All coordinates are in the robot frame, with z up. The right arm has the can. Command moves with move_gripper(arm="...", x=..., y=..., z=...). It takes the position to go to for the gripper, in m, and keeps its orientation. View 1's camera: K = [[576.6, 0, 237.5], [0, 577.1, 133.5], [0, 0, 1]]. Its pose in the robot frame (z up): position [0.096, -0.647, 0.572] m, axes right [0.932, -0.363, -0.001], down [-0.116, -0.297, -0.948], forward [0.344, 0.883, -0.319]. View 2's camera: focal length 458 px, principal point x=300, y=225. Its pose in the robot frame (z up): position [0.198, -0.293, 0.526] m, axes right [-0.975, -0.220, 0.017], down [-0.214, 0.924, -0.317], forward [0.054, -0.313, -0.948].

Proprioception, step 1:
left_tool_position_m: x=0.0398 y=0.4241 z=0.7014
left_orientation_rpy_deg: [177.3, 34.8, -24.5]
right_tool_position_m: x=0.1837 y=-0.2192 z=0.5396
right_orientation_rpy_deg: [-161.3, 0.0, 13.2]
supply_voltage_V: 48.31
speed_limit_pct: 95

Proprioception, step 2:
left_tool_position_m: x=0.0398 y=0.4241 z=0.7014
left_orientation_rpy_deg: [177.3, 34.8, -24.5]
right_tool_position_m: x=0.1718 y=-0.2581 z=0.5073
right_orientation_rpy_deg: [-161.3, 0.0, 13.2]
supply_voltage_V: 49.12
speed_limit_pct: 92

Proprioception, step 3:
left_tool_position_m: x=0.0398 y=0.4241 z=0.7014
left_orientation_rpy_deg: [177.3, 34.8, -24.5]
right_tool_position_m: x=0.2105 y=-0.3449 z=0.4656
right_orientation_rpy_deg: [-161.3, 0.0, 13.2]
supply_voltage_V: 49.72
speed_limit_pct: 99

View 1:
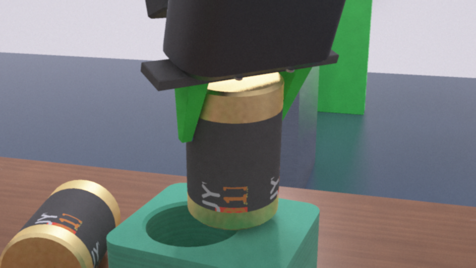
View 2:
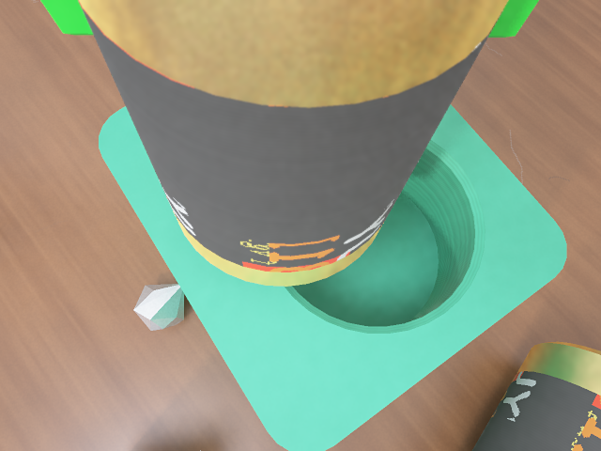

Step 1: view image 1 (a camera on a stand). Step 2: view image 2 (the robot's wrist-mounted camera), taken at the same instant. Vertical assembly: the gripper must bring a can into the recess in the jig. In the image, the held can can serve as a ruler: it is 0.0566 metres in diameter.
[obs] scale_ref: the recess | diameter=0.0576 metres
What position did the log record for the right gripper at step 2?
x=0.1718 y=-0.2581 z=0.5073
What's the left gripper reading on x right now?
0.0398 m
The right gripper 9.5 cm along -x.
move_gripper(arm="right", x=0.1155, y=-0.3449, z=0.4656)
